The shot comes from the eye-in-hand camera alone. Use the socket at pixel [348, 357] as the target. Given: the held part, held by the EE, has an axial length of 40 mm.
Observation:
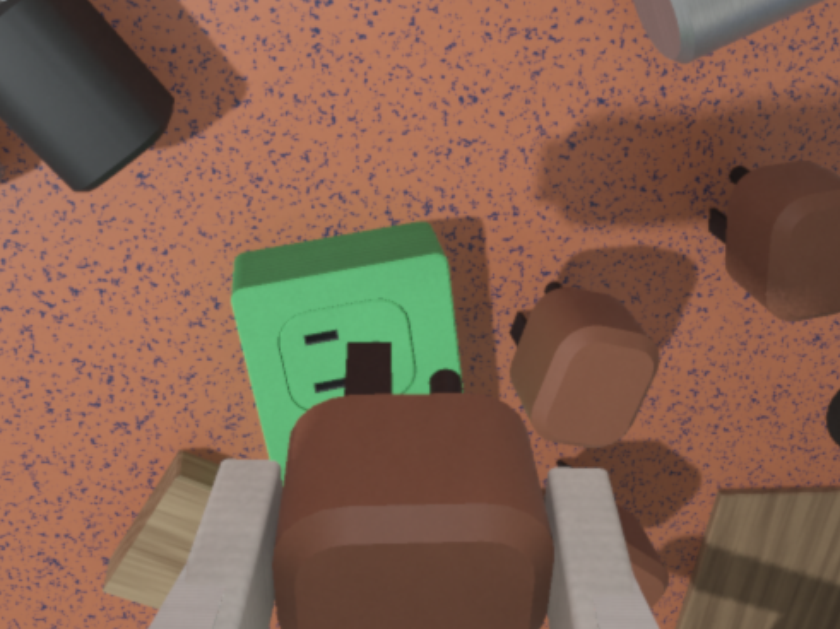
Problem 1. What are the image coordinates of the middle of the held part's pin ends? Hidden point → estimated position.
(404, 380)
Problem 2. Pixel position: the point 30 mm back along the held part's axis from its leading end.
(411, 537)
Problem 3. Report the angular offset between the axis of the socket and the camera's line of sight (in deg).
32 degrees
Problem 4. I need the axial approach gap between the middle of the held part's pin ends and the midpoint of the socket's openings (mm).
60 mm
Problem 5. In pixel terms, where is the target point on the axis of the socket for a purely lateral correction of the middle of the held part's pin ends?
(382, 549)
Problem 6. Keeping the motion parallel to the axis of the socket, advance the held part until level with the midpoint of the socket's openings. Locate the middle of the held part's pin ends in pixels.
(362, 225)
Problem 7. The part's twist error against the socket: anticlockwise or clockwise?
The twist error is clockwise.
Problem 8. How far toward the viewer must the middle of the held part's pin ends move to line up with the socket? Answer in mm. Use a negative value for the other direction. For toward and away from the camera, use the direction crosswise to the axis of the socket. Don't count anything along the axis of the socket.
-31
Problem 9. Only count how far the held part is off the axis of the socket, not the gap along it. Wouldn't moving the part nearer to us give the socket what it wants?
No
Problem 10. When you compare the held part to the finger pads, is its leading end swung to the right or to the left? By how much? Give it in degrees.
Left, 4 degrees
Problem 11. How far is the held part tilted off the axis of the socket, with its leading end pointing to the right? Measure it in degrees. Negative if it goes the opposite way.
8
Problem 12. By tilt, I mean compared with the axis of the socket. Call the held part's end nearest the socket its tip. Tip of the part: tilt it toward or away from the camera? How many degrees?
Away, 3°
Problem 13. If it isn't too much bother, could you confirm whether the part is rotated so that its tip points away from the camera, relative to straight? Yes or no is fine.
No
